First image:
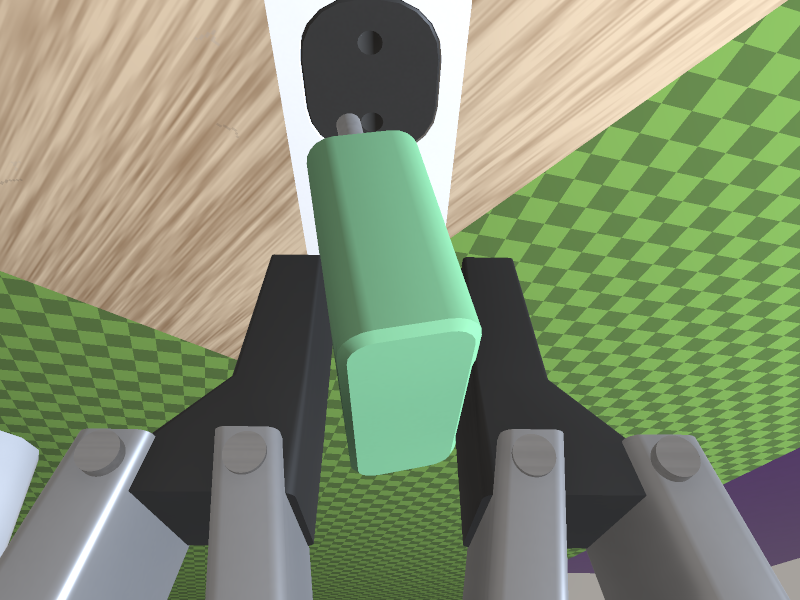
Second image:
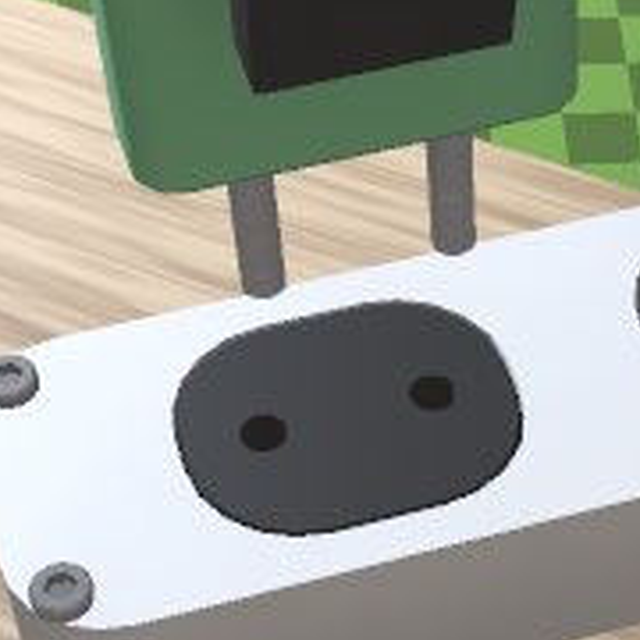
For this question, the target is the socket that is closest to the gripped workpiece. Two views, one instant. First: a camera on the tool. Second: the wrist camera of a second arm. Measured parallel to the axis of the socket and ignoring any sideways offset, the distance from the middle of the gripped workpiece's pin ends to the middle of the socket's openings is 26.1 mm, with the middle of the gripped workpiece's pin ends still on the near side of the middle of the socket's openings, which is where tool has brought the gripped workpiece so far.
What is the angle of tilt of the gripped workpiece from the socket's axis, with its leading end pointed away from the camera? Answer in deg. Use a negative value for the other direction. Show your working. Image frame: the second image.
Leading end at [359, 266]
20 mm back along its center line: [343, 87]
If it were straight, that would be at [354, 107]
The difference has a component of 23.0 px further from the camera
At about 7.55 px/mm, that's 23.0 / 7.55 = 3.0 mm
Its tail end leans asin(3.0 / 20) = 9° that way, so its leading end points nearer to the camera
Answer: -9
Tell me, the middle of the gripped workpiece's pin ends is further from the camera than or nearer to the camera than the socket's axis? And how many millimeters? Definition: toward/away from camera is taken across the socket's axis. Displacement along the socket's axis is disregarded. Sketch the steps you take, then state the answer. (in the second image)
The second image: leading end at [359, 266], socket at [348, 412]
The first image: leading end at [350, 165], socket at [371, 84]
Let g be the gap along the axis, d the offset away from the second image's camera, and s the offset to the right in the second image
s ≈ 1.7 mm
In the second image it looks 14.0 mm out along the axis: 0.65 g + 0.76 d = 14.0
In the first image it looks -4.1 mm across the axis (right is positive): 0.97 d - 0.24 s = -4.1
Solving: g = 26.0 mm, d = -3.8 mm
Answer: 3.8 mm nearer
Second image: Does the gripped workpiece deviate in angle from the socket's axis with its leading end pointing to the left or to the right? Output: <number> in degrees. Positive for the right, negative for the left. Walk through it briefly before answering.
Leading end at [359, 266]
20 mm back along its center line: [343, 87]
If it were straight, that would be at [354, 107]
The difference has a component of 9.6 px to the left
At about 11.24 px/mm, that's 9.6 / 11.24 = 0.9 mm
Its tail end leans asin(0.9 / 20) = 3° that way, so its leading end points to the right
Answer: +3
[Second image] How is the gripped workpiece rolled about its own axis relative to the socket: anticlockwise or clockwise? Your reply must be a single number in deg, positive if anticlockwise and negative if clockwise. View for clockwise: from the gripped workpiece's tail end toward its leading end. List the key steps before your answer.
Across its leading end, its midline runs from [243, 293] to [474, 240]
Matched to the socket, that would run from [243, 293] to [474, 240]
So it's rolled about 0°
Answer: 0
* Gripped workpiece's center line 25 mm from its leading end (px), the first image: [372, 261]
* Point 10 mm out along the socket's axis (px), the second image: [346, 350]
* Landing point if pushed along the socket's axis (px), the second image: [366, 439]
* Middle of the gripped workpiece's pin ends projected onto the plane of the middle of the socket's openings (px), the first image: [352, 88]
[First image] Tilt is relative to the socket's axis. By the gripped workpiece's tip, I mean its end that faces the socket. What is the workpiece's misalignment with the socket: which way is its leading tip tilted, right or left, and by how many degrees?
Left, 9 degrees
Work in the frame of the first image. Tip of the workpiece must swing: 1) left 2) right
2
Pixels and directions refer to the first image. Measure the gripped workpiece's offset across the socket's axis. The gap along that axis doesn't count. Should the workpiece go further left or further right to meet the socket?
right
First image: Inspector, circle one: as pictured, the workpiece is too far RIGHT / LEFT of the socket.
Left
